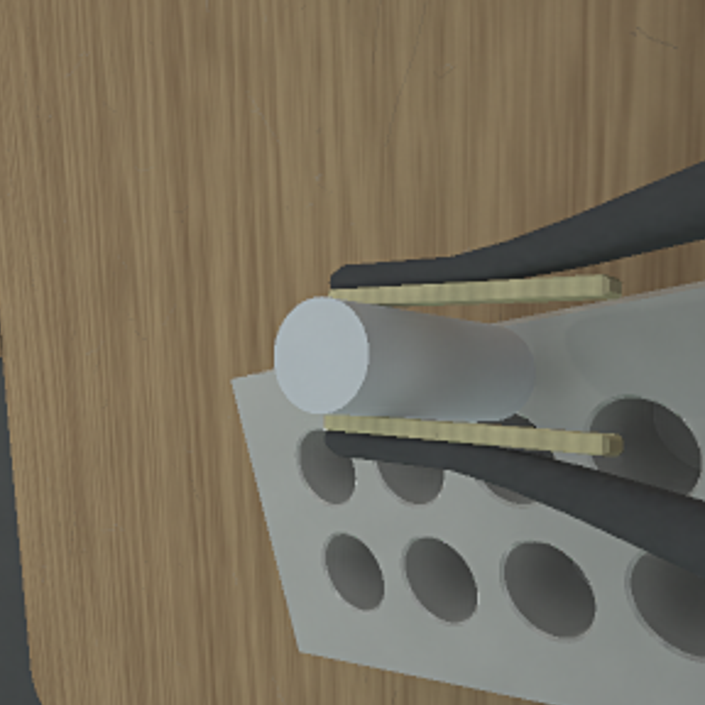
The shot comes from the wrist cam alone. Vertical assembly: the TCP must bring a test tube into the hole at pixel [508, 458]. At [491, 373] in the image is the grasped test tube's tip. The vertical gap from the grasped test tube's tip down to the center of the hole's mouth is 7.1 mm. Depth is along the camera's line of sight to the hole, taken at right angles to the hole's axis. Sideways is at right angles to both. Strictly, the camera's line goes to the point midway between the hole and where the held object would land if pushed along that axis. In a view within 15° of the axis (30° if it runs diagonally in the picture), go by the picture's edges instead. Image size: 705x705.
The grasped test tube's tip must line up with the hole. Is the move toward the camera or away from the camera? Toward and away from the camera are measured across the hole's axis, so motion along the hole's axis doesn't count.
away
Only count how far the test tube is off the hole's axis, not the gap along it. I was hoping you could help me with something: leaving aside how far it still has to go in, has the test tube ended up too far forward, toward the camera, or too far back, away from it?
forward
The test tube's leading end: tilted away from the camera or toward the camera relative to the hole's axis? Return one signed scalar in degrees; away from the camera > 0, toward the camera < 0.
+12
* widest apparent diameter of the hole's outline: 101 px
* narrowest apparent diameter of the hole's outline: 77 px
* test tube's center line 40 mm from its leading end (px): [324, 355]
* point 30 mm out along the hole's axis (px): [380, 508]
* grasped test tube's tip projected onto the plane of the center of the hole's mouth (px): [519, 364]
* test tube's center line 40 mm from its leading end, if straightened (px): [299, 432]
